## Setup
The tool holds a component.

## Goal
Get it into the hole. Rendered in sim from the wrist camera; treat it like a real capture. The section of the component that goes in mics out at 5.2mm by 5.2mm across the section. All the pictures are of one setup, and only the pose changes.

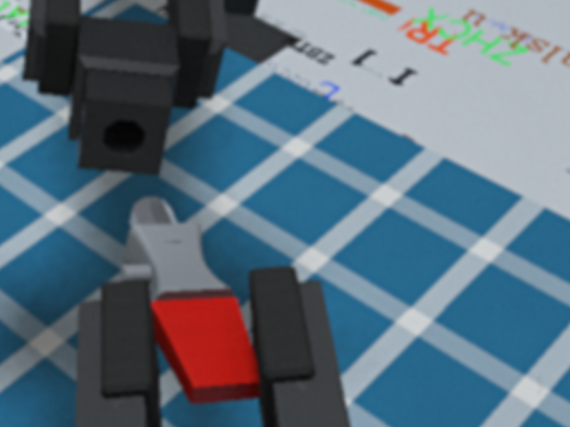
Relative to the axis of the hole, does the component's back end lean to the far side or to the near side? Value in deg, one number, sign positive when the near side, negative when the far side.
-2
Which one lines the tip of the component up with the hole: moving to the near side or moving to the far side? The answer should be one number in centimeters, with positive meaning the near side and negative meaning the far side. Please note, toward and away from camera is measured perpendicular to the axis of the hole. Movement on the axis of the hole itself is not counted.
-0.16

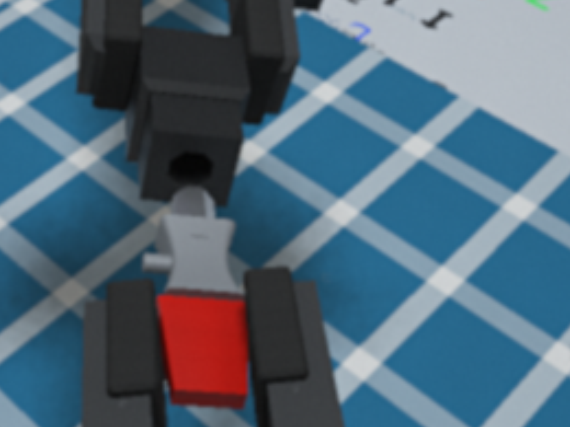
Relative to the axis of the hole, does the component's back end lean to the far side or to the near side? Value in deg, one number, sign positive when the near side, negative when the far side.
0
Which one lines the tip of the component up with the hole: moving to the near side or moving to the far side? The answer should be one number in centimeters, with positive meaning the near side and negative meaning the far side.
-0.01

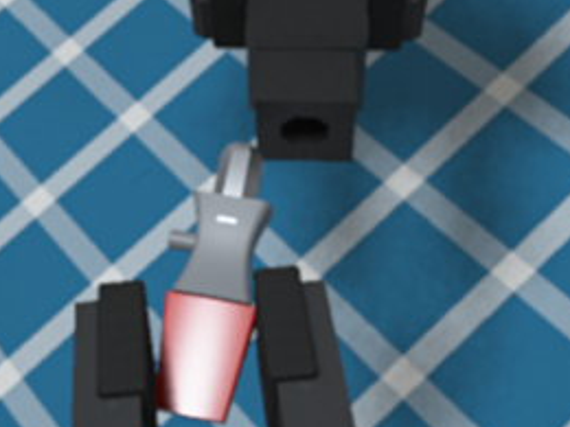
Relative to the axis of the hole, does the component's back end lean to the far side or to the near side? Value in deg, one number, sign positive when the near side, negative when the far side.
-15
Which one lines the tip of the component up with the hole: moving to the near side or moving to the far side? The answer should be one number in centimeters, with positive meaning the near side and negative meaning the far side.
0.02

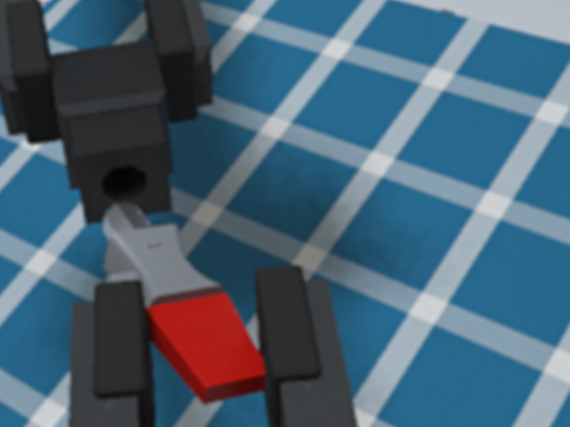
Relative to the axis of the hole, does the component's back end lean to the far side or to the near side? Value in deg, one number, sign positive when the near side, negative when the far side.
0
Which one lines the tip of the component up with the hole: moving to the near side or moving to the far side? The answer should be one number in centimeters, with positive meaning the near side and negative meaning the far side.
-0.04

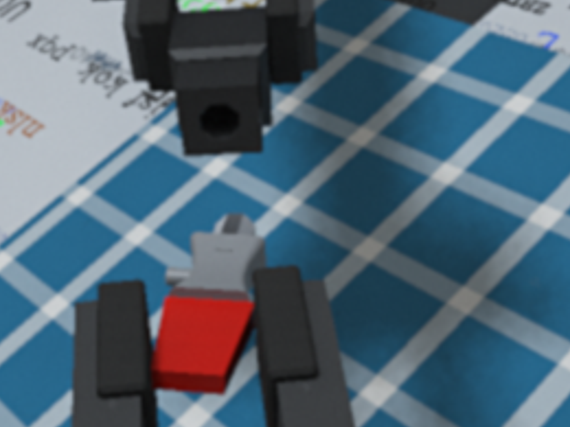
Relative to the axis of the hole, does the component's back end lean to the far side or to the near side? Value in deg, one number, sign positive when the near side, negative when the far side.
7
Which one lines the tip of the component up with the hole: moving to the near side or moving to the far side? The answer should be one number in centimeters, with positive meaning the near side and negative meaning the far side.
0.02

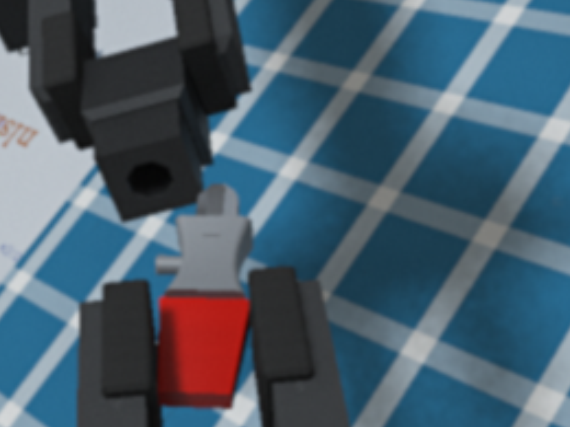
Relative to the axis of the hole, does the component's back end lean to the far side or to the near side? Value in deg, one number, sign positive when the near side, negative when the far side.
-3
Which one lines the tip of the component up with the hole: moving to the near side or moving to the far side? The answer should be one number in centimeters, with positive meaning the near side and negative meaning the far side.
-0.29

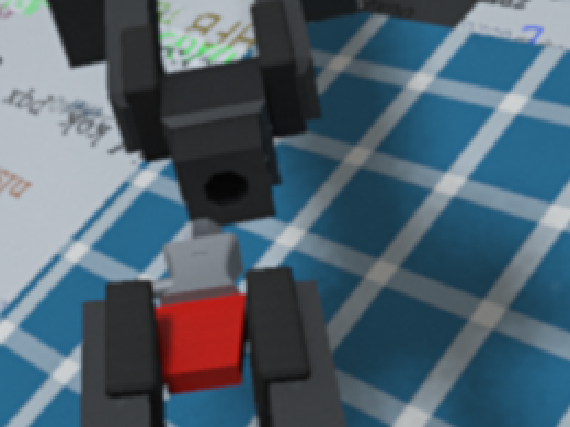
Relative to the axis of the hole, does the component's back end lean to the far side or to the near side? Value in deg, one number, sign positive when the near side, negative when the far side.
9
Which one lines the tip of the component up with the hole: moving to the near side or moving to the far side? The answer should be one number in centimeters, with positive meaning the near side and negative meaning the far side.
0.07

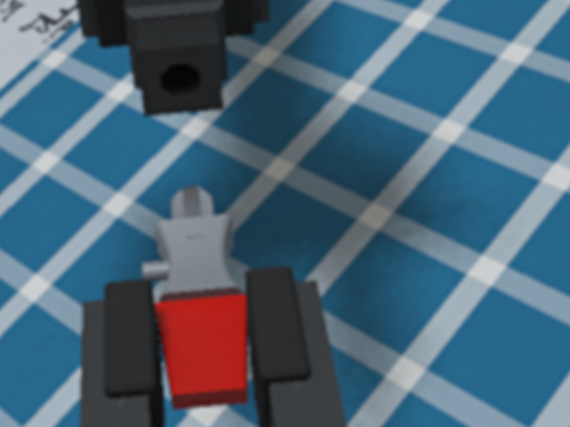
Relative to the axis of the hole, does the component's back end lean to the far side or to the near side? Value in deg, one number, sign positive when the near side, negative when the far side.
0
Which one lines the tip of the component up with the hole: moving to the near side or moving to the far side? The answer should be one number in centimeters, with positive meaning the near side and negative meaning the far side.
0.00
